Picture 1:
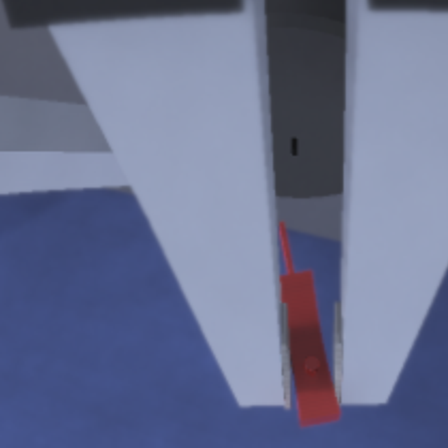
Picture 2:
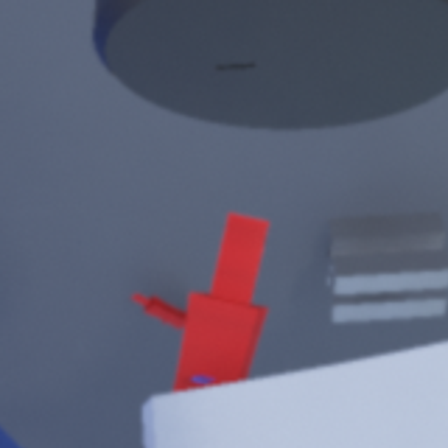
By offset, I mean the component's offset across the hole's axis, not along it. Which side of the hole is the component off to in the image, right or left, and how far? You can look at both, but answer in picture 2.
Right, 1.5 mm

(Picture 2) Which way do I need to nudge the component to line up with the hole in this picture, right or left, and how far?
Left, 1.5 mm

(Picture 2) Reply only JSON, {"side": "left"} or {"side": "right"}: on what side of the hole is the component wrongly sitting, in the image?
{"side": "right"}

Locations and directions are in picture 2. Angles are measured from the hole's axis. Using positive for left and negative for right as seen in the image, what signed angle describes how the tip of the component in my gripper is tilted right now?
-12°

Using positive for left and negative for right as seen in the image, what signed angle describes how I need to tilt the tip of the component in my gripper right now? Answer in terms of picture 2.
12°

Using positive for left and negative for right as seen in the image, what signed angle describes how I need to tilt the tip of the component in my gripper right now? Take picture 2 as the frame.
12°

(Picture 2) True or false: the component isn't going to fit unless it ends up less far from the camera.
False

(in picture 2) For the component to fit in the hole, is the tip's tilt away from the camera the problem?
No

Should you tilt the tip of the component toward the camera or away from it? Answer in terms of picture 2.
away
